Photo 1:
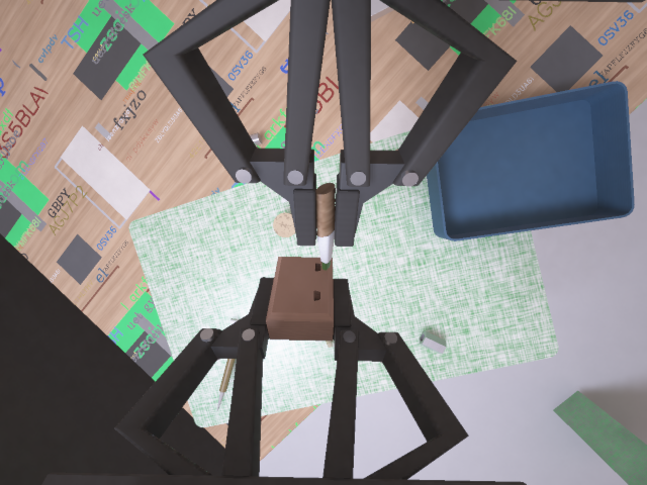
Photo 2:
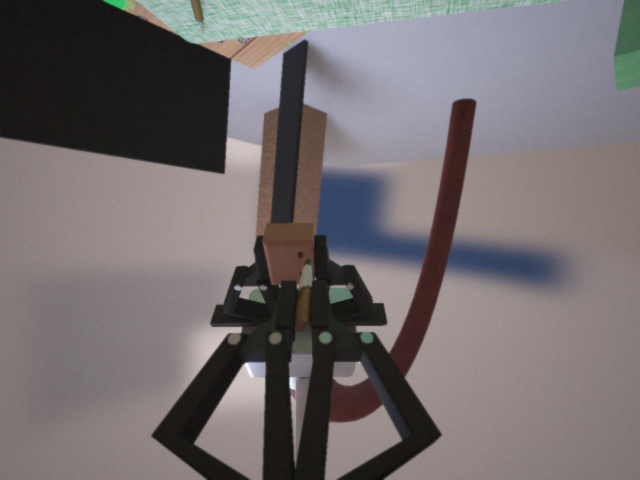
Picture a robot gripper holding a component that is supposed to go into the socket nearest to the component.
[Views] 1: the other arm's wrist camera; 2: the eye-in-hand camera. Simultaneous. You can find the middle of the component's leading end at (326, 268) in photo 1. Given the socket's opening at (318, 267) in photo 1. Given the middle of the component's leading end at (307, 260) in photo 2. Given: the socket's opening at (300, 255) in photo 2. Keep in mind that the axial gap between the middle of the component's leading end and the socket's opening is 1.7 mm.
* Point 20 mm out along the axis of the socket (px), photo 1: (318, 231)
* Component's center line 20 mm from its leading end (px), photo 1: (326, 230)
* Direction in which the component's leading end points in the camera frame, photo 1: [0.02, 0.76, 0.65]
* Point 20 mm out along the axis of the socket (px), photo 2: (298, 286)
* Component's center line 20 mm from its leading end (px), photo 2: (305, 291)
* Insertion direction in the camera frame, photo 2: [0.00, -0.66, 0.75]
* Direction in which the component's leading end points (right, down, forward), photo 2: [0.03, -0.64, 0.77]
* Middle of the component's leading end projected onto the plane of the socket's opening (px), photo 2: (307, 258)
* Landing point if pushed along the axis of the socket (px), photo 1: (326, 270)

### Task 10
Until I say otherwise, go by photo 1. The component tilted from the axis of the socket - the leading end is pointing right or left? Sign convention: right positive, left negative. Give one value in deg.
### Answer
+2

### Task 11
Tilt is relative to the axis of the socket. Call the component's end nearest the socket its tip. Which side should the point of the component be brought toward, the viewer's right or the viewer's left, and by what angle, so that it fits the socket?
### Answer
The viewer's left, 2°

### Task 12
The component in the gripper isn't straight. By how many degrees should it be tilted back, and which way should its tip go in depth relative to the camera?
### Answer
2°, tip away from the camera

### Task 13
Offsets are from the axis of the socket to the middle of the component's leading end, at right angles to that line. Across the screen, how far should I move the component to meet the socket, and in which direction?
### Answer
4 mm to the left

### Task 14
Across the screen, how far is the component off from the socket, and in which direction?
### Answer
4 mm to the right

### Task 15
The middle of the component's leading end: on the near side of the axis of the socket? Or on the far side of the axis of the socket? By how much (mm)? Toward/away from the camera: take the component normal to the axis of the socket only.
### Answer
2 mm to the near side

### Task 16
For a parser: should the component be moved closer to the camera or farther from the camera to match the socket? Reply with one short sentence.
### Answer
It should be moved farther from the camera.

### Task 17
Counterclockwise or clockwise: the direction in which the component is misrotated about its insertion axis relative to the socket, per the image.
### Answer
clockwise

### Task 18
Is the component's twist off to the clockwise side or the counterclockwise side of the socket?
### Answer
clockwise

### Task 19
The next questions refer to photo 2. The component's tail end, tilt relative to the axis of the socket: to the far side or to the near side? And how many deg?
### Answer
1° to the near side
